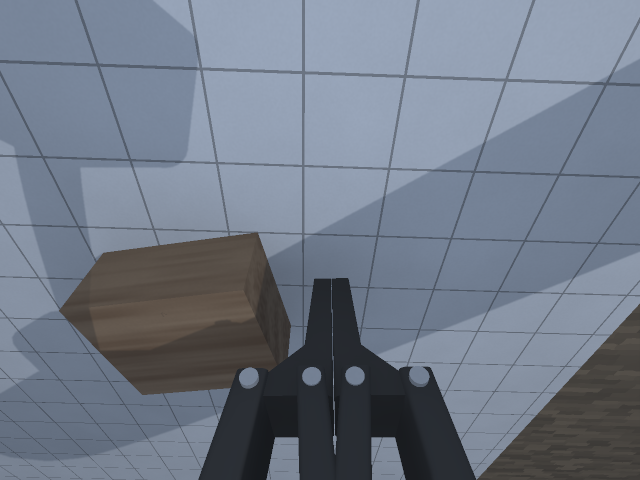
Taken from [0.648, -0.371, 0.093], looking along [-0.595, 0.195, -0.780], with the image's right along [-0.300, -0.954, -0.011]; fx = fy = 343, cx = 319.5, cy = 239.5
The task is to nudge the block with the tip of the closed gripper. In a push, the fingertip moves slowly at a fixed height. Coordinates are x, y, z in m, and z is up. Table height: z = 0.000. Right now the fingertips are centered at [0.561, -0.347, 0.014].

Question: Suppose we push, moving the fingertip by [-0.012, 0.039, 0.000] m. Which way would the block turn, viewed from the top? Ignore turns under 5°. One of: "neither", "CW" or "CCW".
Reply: CW

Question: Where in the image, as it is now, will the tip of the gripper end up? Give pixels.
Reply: [244, 342]

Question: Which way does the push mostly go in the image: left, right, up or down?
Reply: left

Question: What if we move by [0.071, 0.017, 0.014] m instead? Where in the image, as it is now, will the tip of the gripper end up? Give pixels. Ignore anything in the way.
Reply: [154, 146]

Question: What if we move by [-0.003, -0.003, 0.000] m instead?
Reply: [341, 306]
